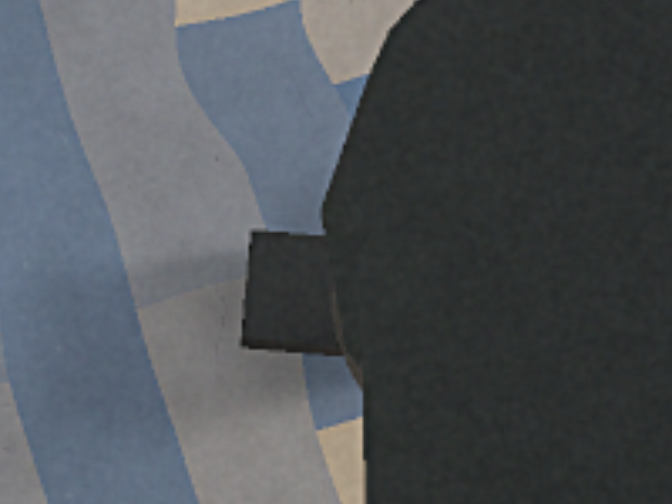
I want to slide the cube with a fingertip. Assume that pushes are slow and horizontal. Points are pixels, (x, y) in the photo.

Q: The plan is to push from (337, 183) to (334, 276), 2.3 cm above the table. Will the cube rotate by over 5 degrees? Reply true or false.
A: true
